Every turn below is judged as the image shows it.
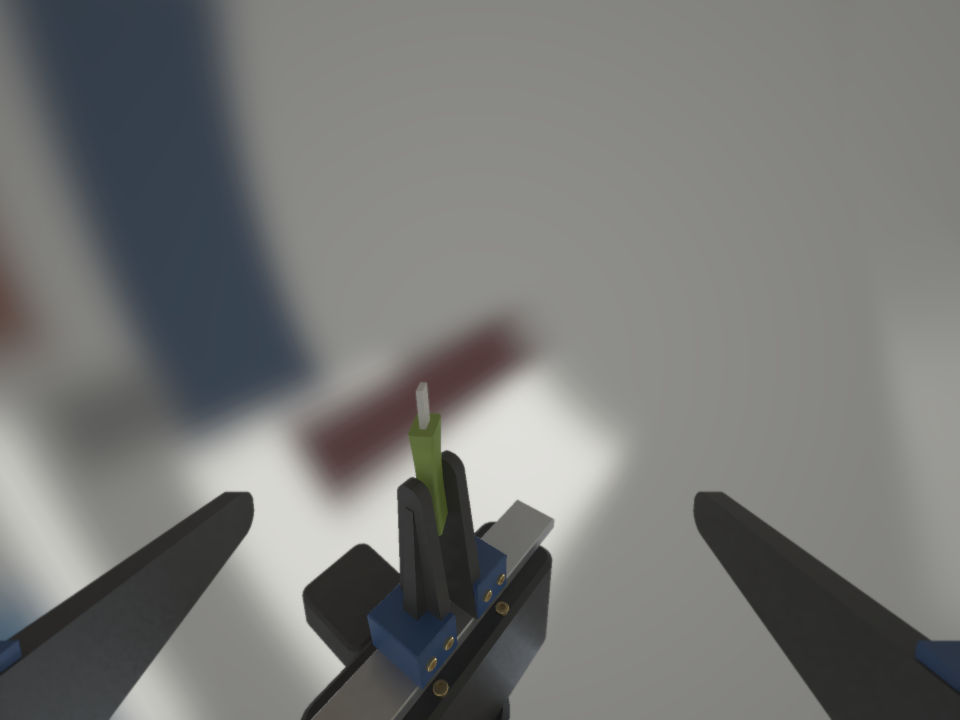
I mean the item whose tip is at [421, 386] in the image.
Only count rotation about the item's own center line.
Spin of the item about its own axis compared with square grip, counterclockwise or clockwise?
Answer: counterclockwise
